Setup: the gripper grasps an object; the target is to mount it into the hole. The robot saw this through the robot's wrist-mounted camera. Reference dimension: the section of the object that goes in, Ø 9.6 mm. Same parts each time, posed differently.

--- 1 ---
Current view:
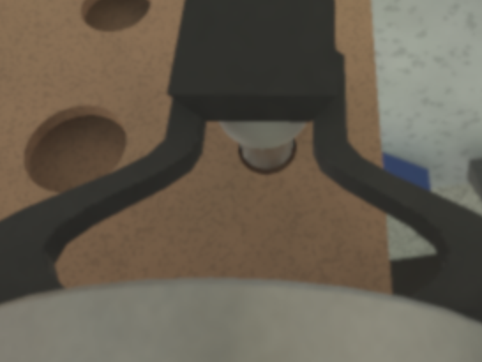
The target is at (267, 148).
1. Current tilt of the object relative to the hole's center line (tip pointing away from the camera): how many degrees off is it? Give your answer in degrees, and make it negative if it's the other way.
0

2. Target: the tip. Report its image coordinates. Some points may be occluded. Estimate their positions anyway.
(267, 146)

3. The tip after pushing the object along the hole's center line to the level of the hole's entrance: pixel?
(267, 148)

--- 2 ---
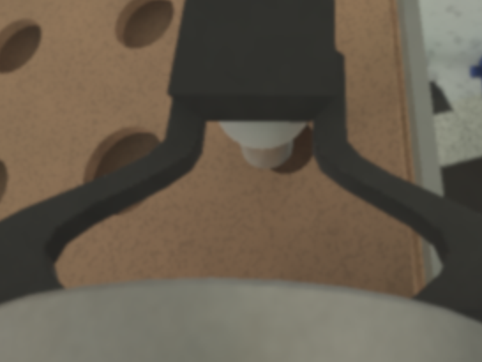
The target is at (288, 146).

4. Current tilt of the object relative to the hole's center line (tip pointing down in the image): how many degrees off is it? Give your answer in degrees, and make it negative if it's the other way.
10

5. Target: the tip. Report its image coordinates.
(267, 146)

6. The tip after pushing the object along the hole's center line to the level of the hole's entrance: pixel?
(273, 152)

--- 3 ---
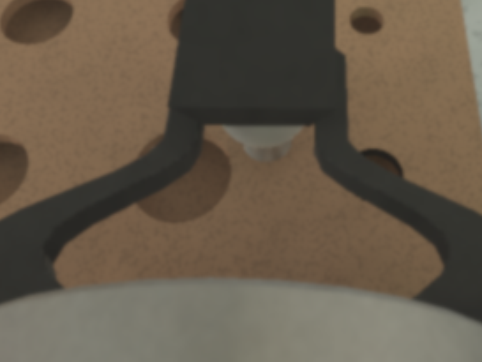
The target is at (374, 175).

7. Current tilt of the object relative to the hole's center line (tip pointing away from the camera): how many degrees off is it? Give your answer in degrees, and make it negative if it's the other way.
0

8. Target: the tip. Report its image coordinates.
(267, 139)

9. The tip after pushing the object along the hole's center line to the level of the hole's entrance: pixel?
(267, 142)

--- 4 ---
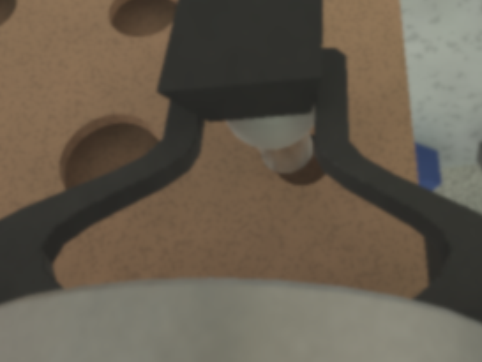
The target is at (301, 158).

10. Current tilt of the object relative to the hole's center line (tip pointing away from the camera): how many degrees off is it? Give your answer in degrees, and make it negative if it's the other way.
-7

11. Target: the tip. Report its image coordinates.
(288, 151)

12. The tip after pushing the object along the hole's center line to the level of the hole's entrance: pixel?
(288, 158)

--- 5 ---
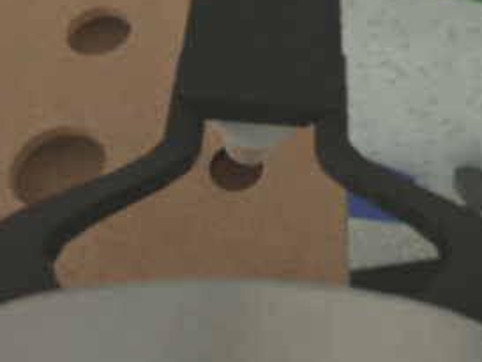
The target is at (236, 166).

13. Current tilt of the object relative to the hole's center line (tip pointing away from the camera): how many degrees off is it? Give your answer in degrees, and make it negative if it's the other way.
4

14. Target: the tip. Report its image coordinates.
(249, 142)

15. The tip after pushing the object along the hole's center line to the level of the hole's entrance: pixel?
(253, 172)

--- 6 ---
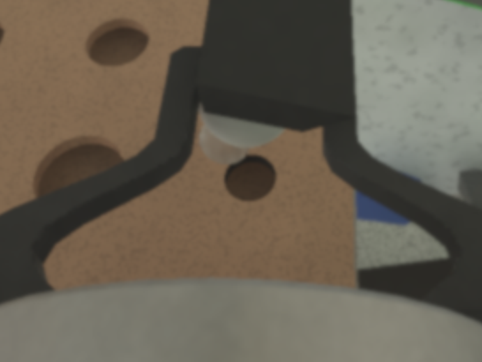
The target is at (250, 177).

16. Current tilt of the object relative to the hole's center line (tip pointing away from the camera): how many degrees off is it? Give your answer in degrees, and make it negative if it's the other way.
5

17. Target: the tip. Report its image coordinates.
(224, 141)

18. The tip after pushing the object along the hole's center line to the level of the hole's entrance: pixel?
(232, 189)

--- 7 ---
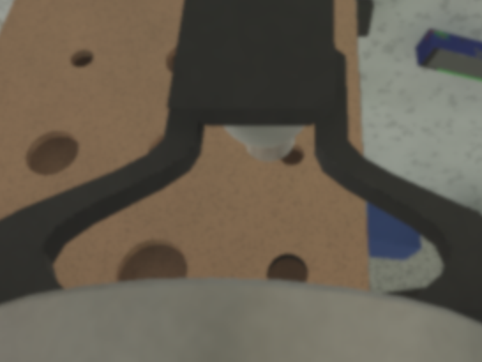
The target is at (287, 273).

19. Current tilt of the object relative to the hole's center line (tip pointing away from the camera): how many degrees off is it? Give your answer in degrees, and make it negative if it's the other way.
5

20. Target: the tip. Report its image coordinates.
(269, 139)

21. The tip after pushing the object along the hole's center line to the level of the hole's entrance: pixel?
(279, 275)

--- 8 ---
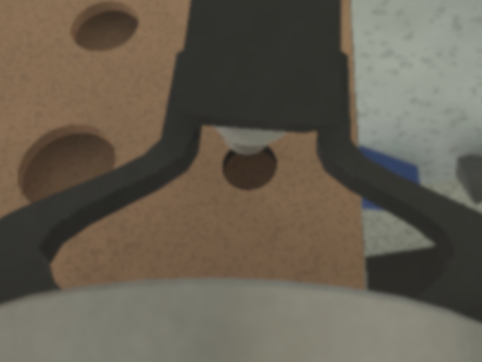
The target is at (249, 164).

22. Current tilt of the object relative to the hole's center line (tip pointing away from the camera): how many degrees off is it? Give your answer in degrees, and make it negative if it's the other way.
10

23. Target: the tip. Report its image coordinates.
(247, 131)

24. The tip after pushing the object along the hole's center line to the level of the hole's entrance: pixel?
(249, 152)
